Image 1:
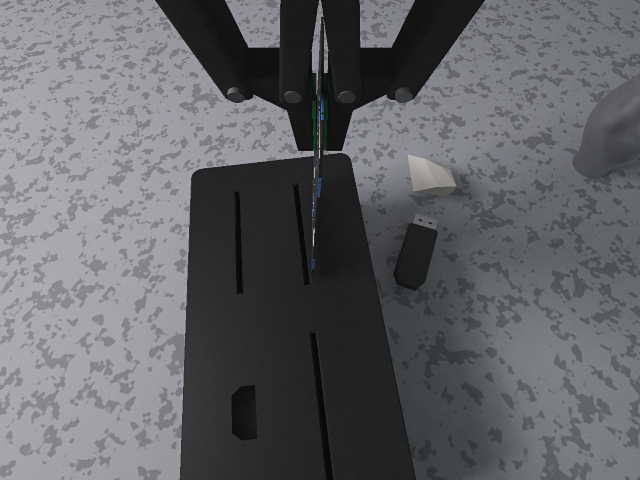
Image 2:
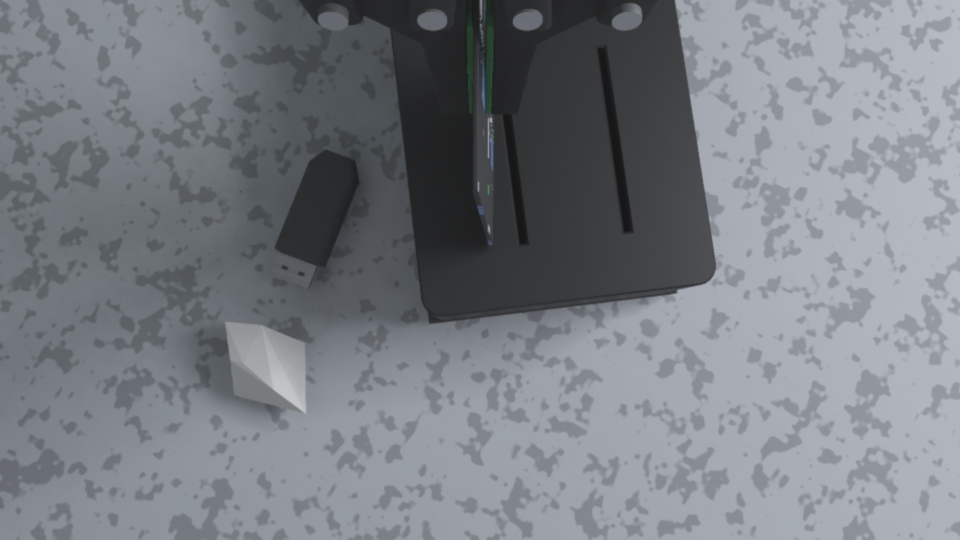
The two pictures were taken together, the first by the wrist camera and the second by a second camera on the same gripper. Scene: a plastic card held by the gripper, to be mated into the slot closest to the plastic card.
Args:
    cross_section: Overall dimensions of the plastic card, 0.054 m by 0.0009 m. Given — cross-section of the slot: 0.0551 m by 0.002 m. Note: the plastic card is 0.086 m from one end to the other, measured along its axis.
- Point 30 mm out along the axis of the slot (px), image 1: (296, 195)
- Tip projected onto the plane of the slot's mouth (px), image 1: (313, 227)
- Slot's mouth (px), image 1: (301, 230)
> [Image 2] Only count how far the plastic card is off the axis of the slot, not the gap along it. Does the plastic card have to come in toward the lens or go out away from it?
out
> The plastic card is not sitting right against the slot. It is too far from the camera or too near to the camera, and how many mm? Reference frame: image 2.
Too near to the camera, by 3 mm.
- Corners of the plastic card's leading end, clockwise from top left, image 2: (490, 67), (493, 67), (493, 243), (490, 243)
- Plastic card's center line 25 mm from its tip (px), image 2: (488, 130)
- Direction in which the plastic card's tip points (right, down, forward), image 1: [-0.05, 0.48, 0.87]
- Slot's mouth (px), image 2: (510, 149)
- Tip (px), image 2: (491, 154)
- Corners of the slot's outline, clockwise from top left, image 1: (294, 185), (298, 184), (309, 282), (305, 283)
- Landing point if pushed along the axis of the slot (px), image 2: (491, 156)
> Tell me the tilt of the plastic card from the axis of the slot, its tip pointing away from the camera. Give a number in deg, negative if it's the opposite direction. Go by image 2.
2
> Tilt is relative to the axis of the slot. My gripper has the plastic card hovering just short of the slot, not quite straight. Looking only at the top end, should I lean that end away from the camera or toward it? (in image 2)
Away from the camera.
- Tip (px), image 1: (313, 225)
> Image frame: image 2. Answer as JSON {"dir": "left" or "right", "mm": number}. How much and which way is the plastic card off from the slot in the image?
{"dir": "left", "mm": 5}
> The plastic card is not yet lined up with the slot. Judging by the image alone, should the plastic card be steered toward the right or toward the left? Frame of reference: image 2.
Toward the right
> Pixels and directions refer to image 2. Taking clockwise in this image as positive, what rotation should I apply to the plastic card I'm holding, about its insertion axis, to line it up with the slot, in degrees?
-7°
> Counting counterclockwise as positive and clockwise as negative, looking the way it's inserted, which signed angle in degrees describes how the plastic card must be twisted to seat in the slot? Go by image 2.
7°
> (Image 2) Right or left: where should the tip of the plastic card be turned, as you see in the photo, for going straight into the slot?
left
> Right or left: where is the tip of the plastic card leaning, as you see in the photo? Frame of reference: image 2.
right
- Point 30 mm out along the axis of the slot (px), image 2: (519, 117)
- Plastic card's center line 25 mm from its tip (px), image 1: (314, 195)
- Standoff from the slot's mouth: 2 mm
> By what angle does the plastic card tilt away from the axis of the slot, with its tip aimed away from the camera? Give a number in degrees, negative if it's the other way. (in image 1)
-1
